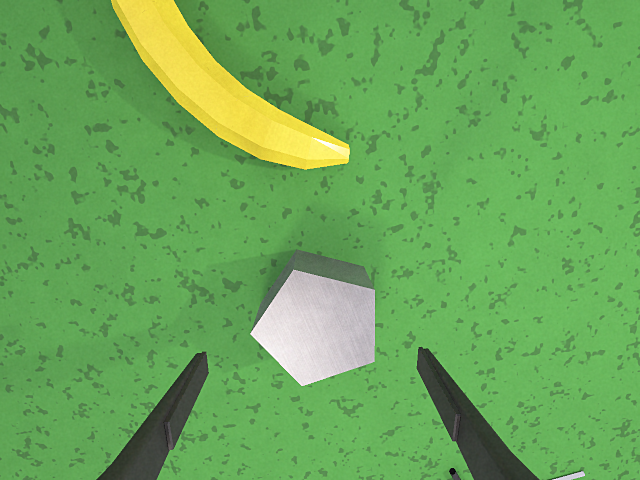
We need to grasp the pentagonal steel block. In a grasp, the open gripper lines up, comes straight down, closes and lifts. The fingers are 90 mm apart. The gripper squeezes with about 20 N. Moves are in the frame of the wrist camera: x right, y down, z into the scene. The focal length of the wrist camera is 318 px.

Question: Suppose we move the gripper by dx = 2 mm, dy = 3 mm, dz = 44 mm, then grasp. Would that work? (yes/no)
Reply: no
